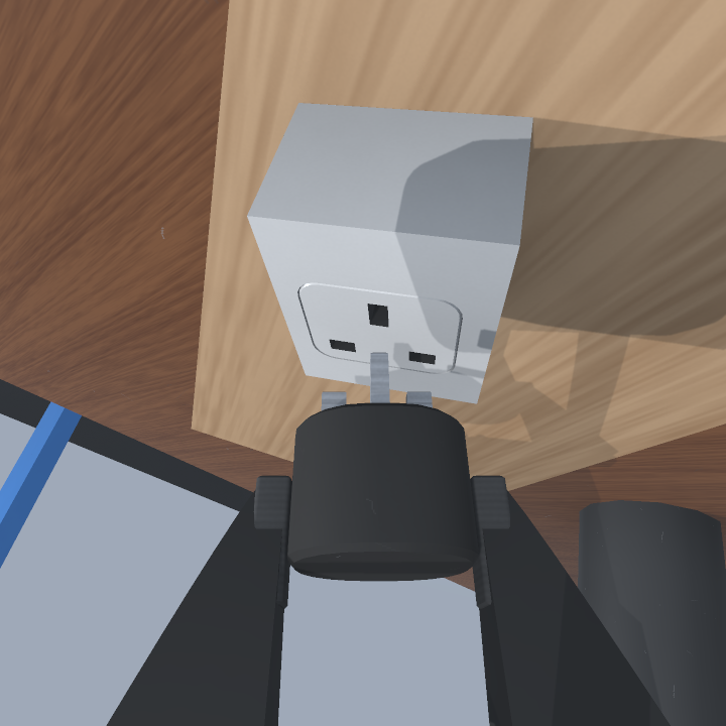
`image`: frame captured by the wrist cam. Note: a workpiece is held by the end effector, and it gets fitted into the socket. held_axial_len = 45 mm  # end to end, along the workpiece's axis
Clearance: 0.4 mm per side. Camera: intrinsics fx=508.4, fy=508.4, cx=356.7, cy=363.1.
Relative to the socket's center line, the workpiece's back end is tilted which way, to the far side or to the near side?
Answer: Near side
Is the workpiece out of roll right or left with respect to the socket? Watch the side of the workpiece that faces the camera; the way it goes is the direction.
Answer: Right
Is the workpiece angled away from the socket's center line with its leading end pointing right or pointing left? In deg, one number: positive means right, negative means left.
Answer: -13
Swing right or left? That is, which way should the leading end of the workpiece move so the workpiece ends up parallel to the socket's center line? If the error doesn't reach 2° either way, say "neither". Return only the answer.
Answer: Right
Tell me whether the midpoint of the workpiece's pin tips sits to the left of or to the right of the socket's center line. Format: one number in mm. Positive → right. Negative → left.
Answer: 2.0
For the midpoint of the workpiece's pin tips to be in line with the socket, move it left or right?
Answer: Left
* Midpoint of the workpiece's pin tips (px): (377, 376)
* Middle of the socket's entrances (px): (380, 332)
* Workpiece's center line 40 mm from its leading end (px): (381, 545)
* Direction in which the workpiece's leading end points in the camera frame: [0.00, -0.86, 0.51]
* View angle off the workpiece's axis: 60°
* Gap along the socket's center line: 11.8 mm
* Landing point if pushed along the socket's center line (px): (387, 336)
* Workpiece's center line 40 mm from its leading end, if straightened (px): (337, 541)
